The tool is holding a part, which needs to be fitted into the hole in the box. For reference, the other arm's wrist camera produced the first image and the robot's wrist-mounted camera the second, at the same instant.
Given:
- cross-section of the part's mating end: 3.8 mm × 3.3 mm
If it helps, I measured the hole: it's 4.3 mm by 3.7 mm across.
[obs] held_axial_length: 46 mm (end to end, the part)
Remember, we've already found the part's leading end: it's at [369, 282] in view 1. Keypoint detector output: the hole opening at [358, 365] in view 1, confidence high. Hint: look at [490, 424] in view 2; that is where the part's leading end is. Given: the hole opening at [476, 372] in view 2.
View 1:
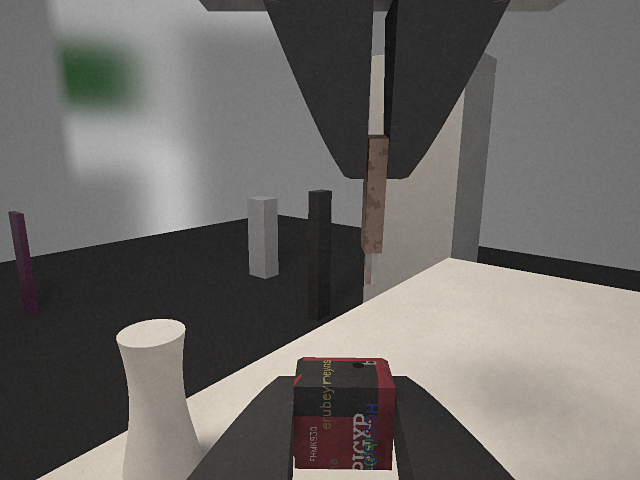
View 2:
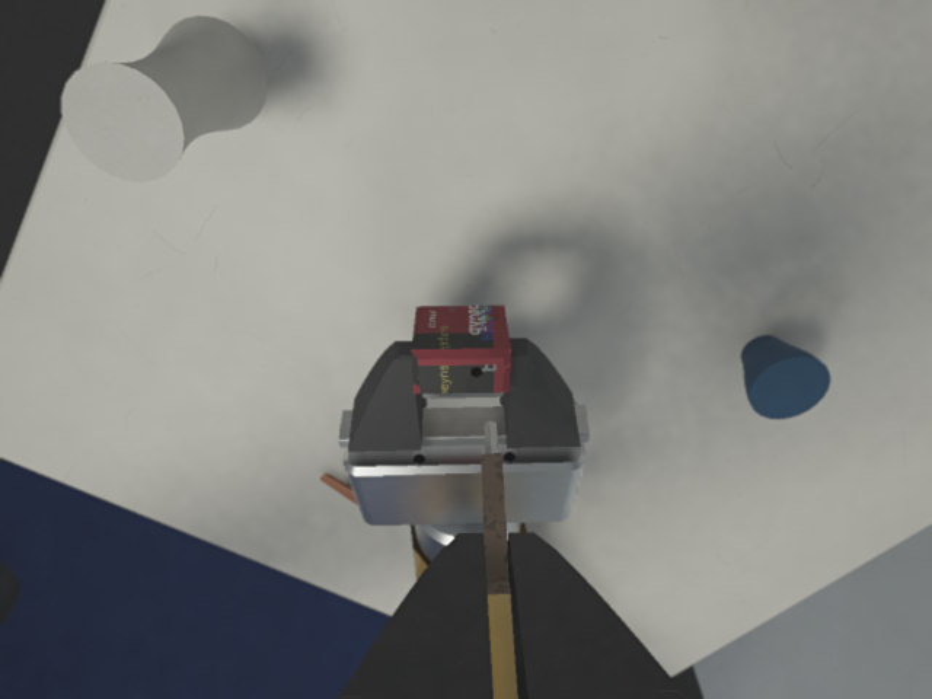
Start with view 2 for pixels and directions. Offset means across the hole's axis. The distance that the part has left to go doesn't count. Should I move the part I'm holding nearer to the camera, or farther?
I should move it farther.
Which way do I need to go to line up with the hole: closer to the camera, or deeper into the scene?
Deeper into the scene.
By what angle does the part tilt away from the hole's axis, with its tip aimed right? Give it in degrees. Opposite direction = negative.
+1
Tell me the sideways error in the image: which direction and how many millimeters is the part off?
Right, 3.1 mm
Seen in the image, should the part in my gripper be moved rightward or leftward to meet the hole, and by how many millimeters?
Leftward, 3.1 mm
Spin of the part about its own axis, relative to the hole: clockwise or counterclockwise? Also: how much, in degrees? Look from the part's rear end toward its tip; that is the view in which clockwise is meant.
Can't tell exactly from this view: probably between 12 degrees clockwise and 22 degrees counterclockwise. I'd look again from closer, or from another side.
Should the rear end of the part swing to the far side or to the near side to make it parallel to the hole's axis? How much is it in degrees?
near side, 13 degrees
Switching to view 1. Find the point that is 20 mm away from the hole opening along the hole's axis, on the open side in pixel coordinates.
[359, 307]
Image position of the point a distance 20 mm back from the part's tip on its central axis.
[372, 224]
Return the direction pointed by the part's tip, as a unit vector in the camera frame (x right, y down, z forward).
[0.01, 0.91, 0.42]
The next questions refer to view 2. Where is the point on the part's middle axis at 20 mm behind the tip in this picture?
[493, 487]
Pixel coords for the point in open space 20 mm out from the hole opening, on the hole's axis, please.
[478, 411]
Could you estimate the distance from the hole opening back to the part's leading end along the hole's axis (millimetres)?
28.1 mm
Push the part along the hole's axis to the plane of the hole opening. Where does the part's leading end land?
[486, 368]
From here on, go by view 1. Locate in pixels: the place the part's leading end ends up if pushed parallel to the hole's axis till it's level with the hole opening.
[366, 363]
